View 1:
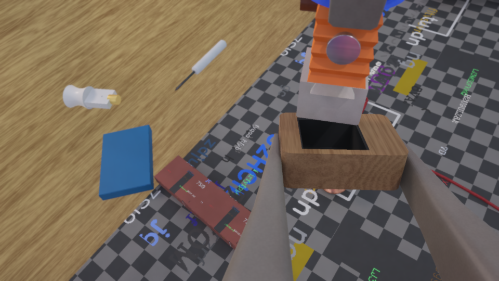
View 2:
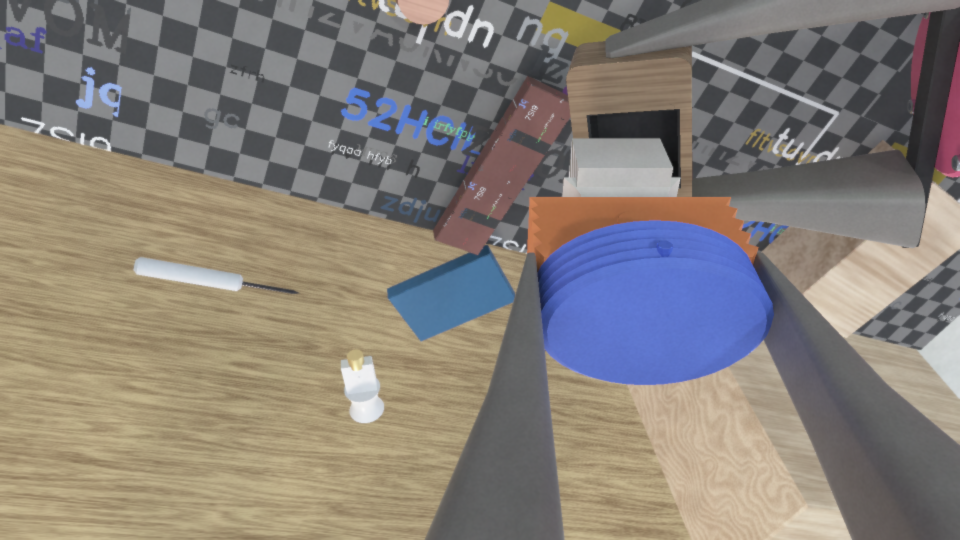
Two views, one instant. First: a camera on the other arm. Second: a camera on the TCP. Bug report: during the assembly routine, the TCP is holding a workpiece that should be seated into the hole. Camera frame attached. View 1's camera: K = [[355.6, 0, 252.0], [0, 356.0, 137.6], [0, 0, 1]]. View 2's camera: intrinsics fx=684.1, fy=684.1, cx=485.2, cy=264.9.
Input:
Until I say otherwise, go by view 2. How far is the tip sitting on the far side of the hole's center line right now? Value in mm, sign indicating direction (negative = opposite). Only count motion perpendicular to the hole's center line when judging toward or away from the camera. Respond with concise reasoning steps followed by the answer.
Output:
View 2: tip at [610, 175], hole at [634, 152]
View 1: tip at [328, 103], hole at [330, 132]
Let g be the gap along the axis, d the offset away from view 2's camera, and s the offset to the right in view 2
s ≈ -6.8 mm
In view 2 it looks 8.2 mm out along the axis: 0.49 g + 0.87 d + 0.02 s = 8.2
In view 1 it looks 14.0 mm out along the axis: 0.87 g - 0.01 d - 0.49 s = 14.0
Solving: g = 12.3 mm, d = 2.7 mm
=> 2.7
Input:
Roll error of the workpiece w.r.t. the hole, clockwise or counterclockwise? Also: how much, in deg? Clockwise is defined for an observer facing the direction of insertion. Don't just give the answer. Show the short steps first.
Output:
Across its tip, its midline runs from [570, 175] to [650, 174]
Matched to the hole, that would run from [570, 181] to [650, 168]
So it's rolled about 11° clockwise
=> Clockwise, 11°
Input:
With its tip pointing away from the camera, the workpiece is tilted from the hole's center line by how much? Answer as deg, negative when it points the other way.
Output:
3
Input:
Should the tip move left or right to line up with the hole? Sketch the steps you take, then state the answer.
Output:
Tip at [610, 175], hole at [634, 152]
Gap along the axis ≈ 12.3 mm
Pushed straight in, it lands at [613, 156]
Its miss has a component of 20.0 px left
Scale that way ≈ 2.95 px/mm
Offset = 20.0 / 2.95 = 6.8 mm
=> Right
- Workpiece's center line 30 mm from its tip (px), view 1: [338, 47]
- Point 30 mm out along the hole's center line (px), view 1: [338, 73]
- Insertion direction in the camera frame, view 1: [0.00, 0.86, 0.52]
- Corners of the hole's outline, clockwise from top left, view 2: [589, 117], [677, 111], [678, 186], [596, 189]
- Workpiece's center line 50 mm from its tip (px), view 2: [637, 265]
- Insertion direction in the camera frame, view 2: [0.23, -0.62, 0.75]
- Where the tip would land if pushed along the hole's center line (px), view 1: [325, 125]
